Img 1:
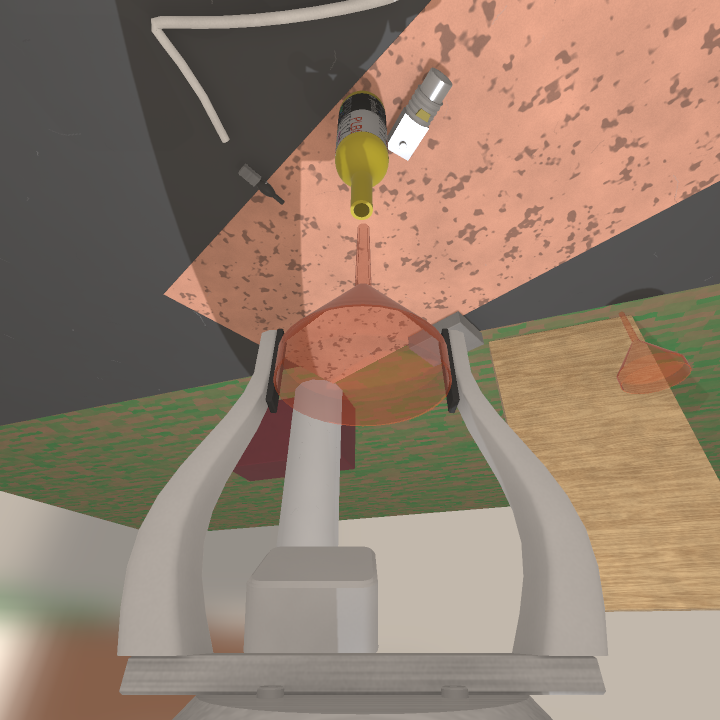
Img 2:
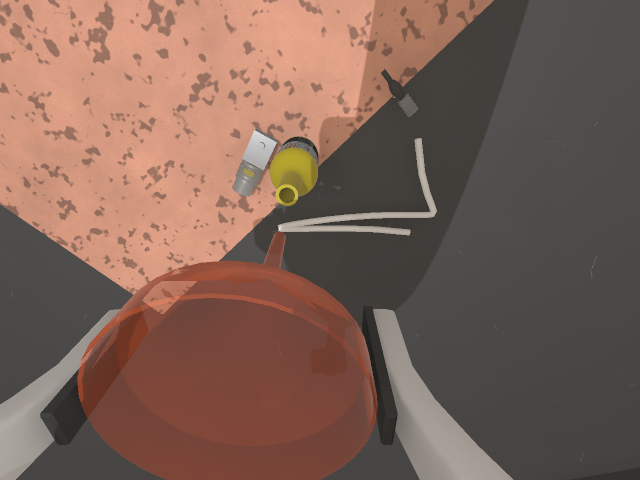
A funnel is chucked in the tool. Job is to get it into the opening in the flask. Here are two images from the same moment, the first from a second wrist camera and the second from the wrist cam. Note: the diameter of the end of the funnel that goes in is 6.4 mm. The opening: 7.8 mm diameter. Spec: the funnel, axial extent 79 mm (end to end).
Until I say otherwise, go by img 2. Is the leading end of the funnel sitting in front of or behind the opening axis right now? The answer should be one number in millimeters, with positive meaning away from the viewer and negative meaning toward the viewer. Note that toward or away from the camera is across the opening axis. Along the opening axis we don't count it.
9.3
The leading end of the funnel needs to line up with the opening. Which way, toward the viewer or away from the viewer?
Toward
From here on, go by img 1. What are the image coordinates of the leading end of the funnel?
x=363, y=228
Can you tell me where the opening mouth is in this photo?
x=361, y=210
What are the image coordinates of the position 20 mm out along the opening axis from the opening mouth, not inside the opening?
x=361, y=236
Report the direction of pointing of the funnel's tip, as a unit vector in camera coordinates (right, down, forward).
[0.00, -0.82, 0.58]
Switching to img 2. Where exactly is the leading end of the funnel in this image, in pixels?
x=279, y=236
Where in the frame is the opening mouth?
x=286, y=195
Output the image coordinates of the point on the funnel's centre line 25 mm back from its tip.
x=271, y=267
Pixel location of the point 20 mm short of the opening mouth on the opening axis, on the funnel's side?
x=282, y=209
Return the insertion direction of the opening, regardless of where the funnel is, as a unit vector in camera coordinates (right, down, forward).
[0.00, -0.44, 0.90]
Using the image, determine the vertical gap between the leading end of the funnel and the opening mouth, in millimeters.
27.2
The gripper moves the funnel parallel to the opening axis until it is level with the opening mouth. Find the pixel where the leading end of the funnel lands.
x=286, y=213
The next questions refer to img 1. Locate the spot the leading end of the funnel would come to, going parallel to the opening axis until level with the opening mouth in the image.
x=363, y=192
